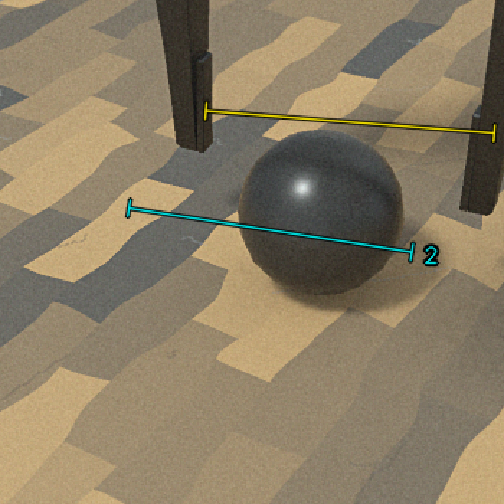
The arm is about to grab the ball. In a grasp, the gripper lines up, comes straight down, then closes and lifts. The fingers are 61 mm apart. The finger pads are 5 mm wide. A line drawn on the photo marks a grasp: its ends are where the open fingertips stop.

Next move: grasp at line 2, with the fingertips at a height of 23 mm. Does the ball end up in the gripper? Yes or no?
No
